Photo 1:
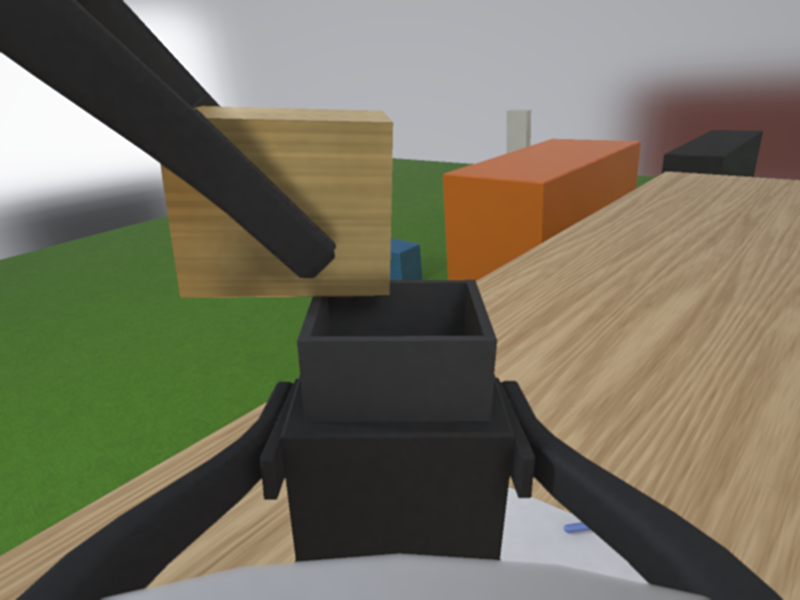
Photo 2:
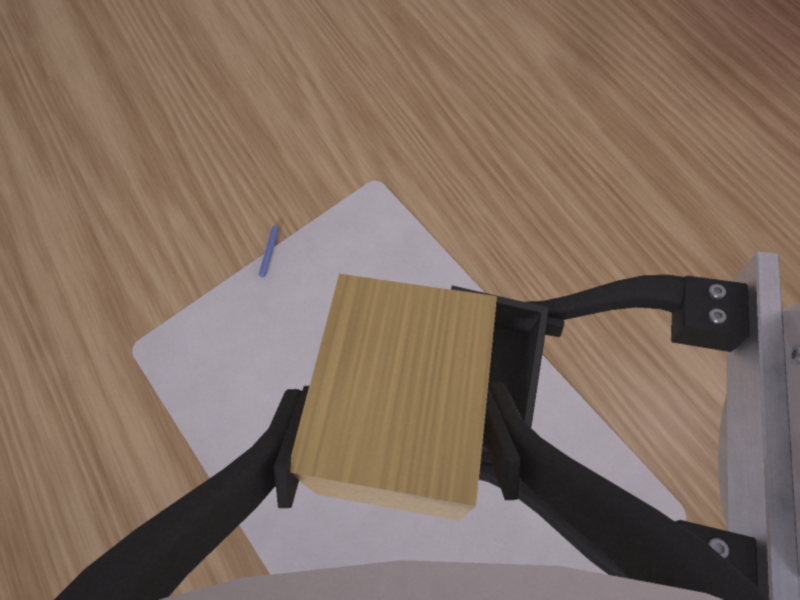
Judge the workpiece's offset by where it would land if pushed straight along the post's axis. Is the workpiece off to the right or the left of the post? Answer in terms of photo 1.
It's off to the left.
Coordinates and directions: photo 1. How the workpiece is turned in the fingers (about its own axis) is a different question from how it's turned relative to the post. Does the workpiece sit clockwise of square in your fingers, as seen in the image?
Yes
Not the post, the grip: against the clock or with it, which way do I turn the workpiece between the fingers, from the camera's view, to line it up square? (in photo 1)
against
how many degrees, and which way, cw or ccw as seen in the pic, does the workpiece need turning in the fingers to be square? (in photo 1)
12° ccw
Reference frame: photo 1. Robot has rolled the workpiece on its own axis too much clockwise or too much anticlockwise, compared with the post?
anticlockwise
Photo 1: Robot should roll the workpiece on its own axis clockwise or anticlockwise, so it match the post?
clockwise
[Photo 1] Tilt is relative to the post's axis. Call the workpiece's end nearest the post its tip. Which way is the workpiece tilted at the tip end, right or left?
Left
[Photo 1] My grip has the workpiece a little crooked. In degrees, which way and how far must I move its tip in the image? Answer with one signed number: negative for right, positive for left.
-2°
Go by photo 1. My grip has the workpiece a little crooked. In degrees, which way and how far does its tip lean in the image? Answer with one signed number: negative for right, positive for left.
2°
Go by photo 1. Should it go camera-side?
Yes.
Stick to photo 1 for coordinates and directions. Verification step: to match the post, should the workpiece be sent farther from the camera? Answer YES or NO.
NO
